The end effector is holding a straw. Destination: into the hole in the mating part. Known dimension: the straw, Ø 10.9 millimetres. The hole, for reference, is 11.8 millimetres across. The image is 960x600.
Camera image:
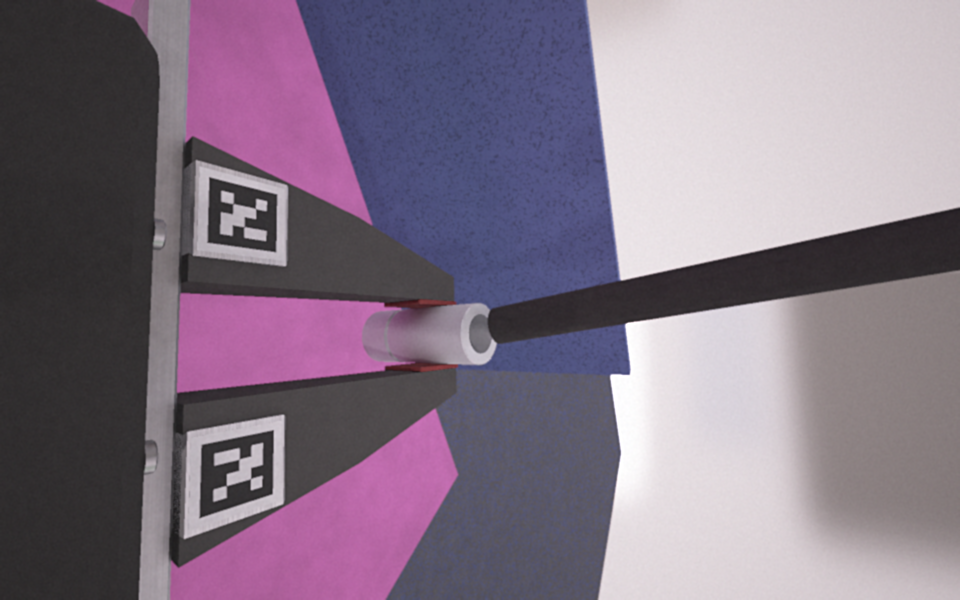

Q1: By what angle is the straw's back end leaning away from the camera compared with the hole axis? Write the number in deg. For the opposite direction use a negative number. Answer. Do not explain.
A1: 5

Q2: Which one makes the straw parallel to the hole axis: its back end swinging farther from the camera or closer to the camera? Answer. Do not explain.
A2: closer

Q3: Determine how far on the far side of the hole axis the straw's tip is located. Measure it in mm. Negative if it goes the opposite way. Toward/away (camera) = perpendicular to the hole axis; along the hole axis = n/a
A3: 2

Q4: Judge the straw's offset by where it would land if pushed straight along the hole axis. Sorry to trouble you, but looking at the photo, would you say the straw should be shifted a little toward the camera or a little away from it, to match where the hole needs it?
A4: toward

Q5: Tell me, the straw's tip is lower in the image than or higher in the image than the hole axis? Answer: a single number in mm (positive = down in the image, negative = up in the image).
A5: -2

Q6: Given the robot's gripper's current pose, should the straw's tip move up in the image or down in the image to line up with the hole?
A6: down

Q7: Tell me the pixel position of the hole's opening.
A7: [480, 333]

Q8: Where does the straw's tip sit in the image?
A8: [497, 325]

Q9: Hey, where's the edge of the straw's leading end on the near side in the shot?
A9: [487, 325]

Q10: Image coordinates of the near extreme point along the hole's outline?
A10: [468, 334]

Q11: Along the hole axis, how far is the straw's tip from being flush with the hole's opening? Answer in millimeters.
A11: 5 mm

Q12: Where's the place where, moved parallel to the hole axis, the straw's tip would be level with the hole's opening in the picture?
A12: [484, 326]

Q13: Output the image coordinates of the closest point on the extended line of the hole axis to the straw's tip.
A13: [493, 333]

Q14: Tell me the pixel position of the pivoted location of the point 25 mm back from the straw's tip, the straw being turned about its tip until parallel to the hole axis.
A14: [578, 322]
